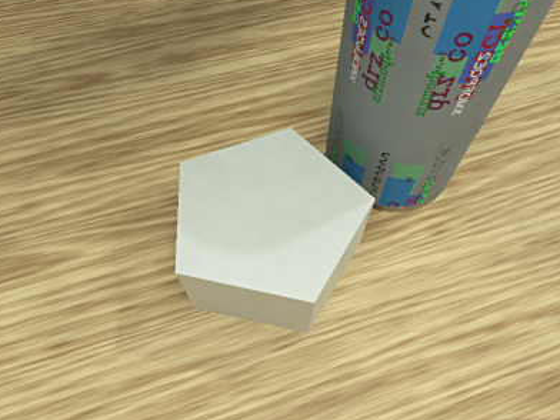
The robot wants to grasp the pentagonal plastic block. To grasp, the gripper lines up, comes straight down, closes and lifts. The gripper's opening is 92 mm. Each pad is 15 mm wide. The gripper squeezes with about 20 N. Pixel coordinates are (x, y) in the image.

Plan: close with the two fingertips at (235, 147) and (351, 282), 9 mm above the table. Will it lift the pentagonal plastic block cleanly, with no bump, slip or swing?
Yes.
